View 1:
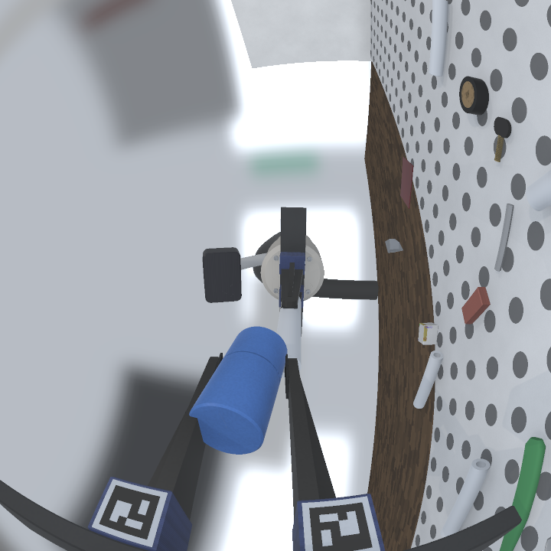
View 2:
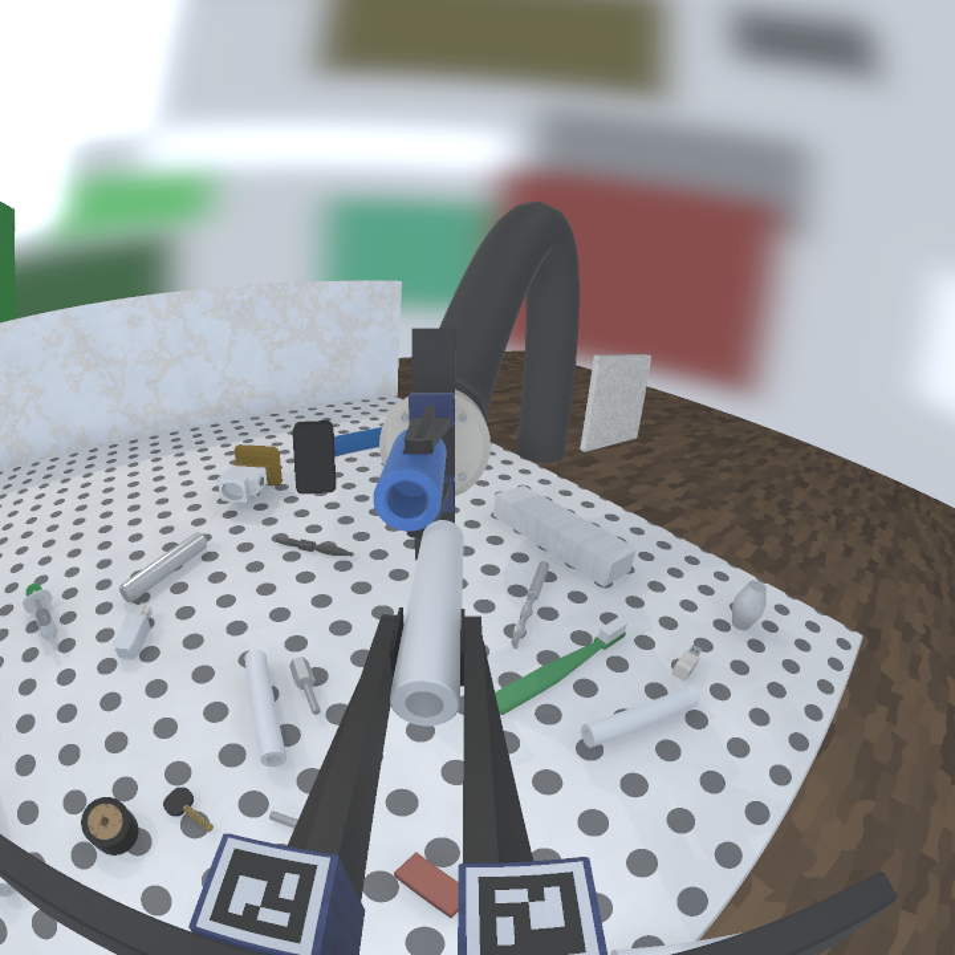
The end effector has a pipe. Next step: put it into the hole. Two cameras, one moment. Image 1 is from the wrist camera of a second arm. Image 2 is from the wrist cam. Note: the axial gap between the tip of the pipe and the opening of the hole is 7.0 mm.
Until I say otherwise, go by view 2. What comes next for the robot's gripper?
Tilt the pipe's tail end 6 degrees away from the camera, pivoting on its tip. Shift the pipe 14.9 mm left and 8.8 mm towards the camera. Then guide it straight in.

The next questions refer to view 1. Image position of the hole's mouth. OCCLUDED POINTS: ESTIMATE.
[260, 349]

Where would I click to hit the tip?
[286, 366]

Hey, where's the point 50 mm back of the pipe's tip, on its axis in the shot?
[289, 320]

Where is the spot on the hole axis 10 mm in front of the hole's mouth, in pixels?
[265, 339]

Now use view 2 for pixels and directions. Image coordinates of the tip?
[442, 538]

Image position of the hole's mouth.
[406, 502]

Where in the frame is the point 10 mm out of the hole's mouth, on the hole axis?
[403, 515]

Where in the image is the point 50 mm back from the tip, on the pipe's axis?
[433, 620]

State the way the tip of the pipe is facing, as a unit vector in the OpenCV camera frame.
[-0.02, -0.31, 0.95]

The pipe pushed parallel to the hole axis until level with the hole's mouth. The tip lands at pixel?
[443, 529]

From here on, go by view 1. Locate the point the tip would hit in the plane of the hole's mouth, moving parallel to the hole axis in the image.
[284, 375]
